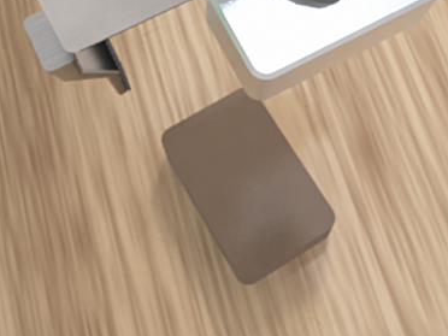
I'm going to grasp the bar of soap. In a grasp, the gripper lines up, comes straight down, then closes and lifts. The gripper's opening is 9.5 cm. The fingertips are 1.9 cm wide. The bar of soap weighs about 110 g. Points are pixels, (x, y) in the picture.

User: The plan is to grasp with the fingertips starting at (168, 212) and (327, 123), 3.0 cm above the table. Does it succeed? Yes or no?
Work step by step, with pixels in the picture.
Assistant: Way in: clear.
Between the pads: nothing. They close 0.4 cm short of it.
Answer: No
